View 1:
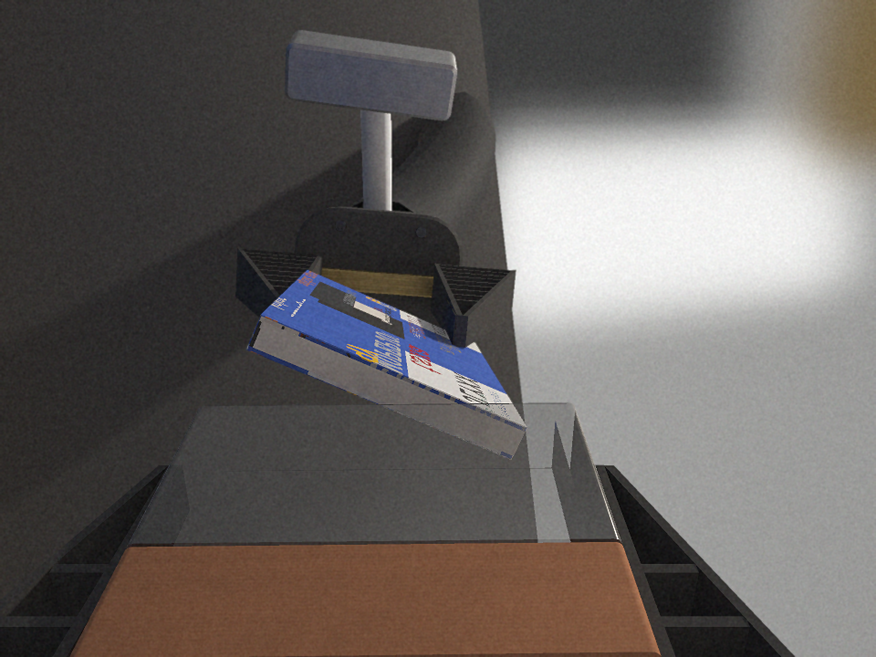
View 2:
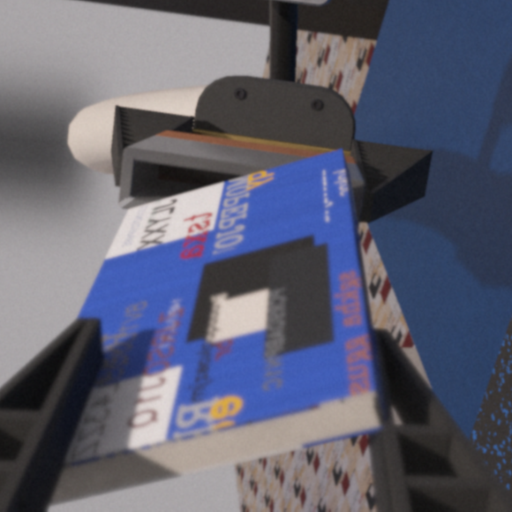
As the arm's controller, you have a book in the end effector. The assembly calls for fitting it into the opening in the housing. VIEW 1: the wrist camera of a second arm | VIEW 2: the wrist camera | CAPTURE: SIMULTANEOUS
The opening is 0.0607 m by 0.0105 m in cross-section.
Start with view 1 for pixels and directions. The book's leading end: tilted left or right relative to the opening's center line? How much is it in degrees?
2° right

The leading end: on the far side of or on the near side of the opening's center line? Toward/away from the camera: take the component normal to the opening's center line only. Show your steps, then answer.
Leading end at (389, 389), opening at (388, 444)
Gap along the axis ≈ 14.5 mm
Pushed straight in, it lands at (386, 428)
Its miss has a component of 15.1 px to the near side
Scale that way ≈ 4.63 px/mm
Offset = 15.1 / 4.63 = 3.3 mm
So: near side

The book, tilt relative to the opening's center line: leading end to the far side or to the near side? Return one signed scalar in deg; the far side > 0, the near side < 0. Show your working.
Leading end at (389, 389)
50 mm back along its center line: (388, 342)
If it were straight, that would be at (397, 293)
The difference has a component of 46.1 px to the far side
At about 3.49 px/mm, that's 46.1 / 3.49 = 13.2 mm
Its back end leans asin(13.2 / 50) = 15° that way, so its leading end points to the near side
So: -15

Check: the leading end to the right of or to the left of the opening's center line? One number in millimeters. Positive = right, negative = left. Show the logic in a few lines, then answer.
Leading end at (389, 389), opening at (388, 444)
Gap along the axis ≈ 14.5 mm
Pushed straight in, it lands at (386, 428)
Its miss has a component of 3.4 px left
Scale that way ≈ 5.47 px/mm
Offset = 3.4 / 5.47 = 0.6 mm
So: -0.6

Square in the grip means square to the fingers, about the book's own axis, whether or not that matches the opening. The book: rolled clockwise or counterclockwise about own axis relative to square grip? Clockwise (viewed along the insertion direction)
counterclockwise

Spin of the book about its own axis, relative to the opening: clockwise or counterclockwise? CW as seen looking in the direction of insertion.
counterclockwise
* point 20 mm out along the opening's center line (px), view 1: (392, 390)
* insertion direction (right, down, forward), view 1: [0.02, 0.42, -0.91]
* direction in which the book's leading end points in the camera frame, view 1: [0.07, 0.17, -0.98]
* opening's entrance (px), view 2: (240, 194)
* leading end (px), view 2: (238, 191)
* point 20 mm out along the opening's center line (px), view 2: (233, 208)
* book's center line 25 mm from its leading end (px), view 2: (229, 238)
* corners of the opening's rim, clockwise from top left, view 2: (134, 160), (351, 191), (346, 228), (131, 197)
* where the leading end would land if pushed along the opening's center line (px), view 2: (243, 183)
